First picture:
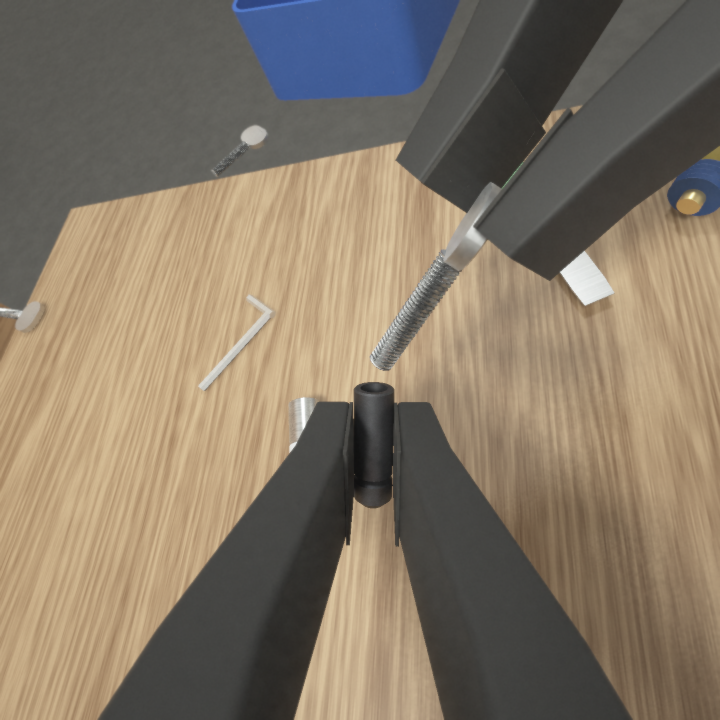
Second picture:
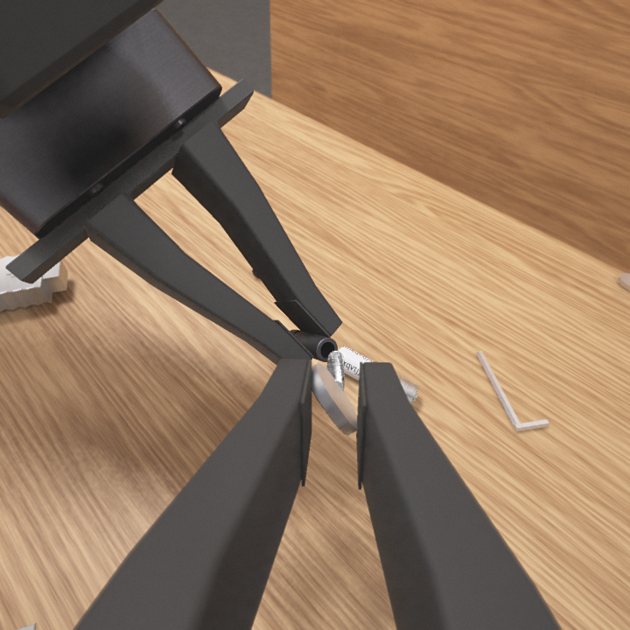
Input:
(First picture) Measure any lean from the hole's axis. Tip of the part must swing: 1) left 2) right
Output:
2
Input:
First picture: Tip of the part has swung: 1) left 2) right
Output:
1
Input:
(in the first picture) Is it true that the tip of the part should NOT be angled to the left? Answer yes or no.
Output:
yes
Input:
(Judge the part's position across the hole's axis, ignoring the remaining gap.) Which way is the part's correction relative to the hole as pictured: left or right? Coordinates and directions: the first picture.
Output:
Left
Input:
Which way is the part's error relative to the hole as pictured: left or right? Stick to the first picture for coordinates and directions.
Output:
Right
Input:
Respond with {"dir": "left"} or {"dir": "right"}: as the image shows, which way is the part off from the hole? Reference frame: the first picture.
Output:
{"dir": "right"}
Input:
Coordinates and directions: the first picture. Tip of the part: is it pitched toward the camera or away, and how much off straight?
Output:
Away, 20°
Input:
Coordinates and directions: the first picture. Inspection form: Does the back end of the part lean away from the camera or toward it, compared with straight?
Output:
The back end leans 20° toward the camera.
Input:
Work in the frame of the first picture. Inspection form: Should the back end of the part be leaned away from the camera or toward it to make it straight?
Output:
The back end should be leaned 20° away from the camera.
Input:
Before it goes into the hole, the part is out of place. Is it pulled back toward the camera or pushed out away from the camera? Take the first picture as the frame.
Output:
Pushed out
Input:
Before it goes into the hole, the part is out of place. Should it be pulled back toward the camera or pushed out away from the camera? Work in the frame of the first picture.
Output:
Pulled back
